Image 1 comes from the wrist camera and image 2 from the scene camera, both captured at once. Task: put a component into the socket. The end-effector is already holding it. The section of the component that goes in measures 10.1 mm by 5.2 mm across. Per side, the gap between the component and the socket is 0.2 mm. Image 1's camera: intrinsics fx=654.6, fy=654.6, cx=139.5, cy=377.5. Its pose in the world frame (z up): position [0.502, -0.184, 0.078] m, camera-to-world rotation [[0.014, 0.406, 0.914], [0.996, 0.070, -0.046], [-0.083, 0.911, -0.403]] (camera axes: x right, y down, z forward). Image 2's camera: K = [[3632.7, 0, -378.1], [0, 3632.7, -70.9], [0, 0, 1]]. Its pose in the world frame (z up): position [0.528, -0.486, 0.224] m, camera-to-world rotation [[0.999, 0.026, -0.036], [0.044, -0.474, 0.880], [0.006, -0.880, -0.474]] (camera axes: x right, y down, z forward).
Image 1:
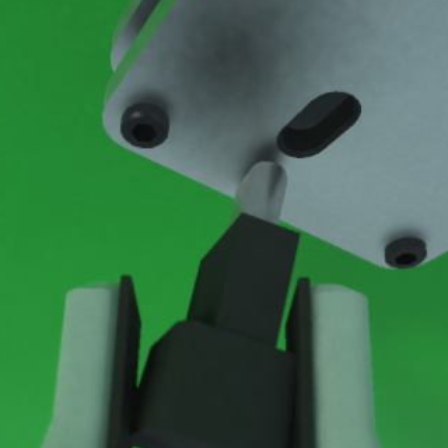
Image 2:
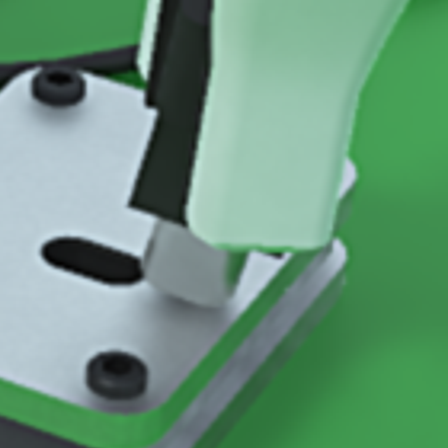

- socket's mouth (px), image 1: x=317, y=126
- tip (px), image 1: x=262, y=179
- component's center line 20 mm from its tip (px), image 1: x=231, y=312
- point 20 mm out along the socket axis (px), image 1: x=322, y=261
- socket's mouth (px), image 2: x=94, y=261
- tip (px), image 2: x=185, y=284
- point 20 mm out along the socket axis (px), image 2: x=107, y=96
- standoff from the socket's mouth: 1.0 mm
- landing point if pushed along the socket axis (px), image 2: x=185, y=292
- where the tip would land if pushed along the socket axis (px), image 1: x=262, y=173
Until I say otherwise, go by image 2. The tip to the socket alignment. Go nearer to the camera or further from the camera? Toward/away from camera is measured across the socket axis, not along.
further
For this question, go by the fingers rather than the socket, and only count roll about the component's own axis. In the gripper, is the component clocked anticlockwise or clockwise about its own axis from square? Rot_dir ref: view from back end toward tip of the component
clockwise
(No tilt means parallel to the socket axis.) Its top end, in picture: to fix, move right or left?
left
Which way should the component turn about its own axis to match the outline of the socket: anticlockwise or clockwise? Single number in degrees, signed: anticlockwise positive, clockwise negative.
-14
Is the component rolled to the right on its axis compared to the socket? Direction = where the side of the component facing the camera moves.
yes
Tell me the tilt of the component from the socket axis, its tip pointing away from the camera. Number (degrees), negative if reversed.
9
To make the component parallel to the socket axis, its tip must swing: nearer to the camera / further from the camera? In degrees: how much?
9° nearer
